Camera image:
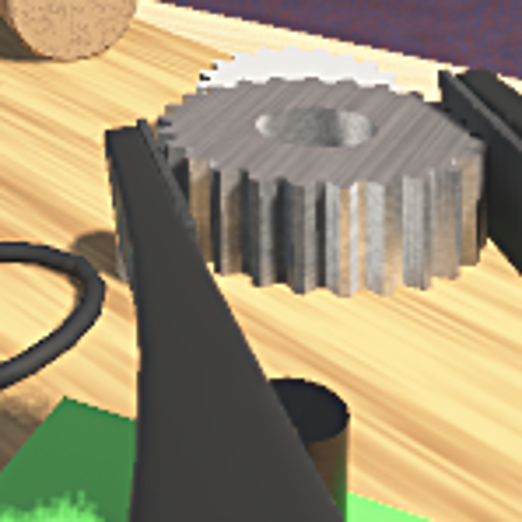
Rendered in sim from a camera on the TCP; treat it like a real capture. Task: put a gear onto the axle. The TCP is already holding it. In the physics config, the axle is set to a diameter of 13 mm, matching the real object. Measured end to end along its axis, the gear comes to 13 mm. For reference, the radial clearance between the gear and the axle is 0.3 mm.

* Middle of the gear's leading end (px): (316, 225)
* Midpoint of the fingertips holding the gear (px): (296, 152)
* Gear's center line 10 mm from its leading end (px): (316, 146)
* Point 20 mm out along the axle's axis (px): (294, 270)
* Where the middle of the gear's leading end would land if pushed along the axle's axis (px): (316, 419)

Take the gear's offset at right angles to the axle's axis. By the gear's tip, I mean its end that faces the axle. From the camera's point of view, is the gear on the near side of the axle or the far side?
The near side.

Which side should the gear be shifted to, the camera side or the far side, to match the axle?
The far side, 2 mm.

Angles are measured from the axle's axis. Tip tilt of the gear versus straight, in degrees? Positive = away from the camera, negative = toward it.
-6°

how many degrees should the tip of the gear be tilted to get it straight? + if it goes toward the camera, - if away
-6°

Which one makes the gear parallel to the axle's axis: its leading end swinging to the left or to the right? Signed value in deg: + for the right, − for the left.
0
